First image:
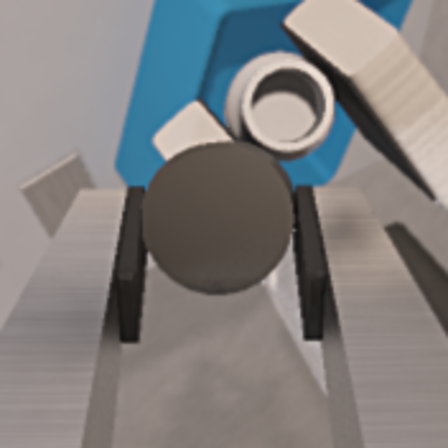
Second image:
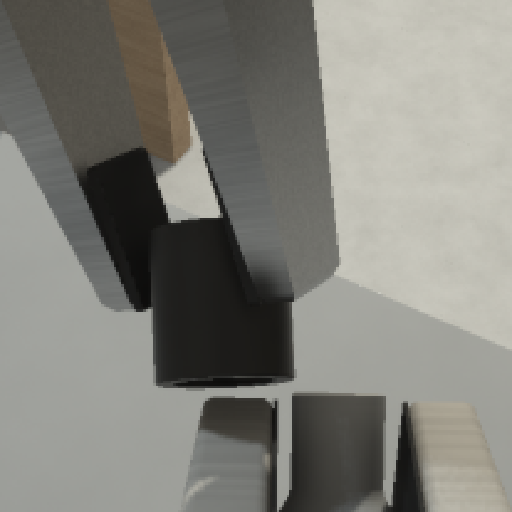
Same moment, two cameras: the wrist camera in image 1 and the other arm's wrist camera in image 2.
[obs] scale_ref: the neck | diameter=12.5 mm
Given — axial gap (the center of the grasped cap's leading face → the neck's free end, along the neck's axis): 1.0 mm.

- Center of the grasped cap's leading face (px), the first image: (230, 207)
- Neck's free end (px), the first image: (288, 105)
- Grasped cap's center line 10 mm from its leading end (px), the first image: (223, 213)
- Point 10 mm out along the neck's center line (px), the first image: (293, 103)
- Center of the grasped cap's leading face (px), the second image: (225, 382)
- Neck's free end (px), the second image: (339, 393)
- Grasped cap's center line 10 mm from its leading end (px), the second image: (222, 306)
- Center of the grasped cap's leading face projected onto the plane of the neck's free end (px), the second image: (225, 390)
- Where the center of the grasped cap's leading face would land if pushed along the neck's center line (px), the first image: (230, 206)

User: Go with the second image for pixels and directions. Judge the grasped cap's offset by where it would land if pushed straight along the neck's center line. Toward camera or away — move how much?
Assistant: 5.3 mm away from the camera.

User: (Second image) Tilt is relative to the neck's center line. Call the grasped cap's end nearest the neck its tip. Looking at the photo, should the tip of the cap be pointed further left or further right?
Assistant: It should be pointed further left.

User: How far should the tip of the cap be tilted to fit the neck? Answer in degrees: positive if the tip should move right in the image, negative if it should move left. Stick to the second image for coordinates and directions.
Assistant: -4°
